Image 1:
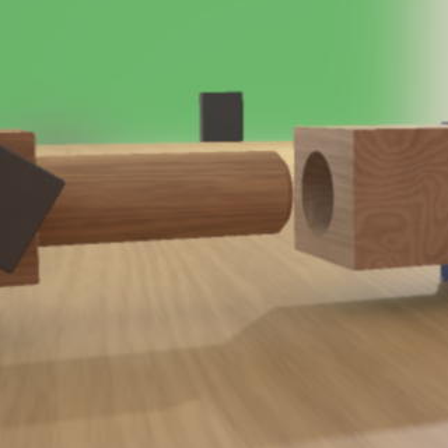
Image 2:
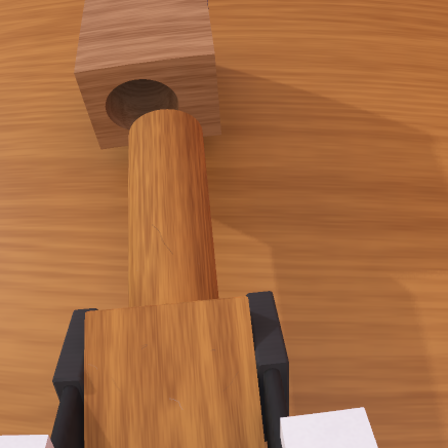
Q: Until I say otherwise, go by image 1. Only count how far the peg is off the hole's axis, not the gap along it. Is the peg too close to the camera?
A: Yes.
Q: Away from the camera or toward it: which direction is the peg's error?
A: Toward the camera.
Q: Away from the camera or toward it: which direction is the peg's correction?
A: Away from the camera.
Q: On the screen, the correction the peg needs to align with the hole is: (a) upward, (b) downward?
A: (b) downward
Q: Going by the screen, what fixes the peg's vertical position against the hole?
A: Bring it lower
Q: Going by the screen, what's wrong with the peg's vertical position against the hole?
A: It's high
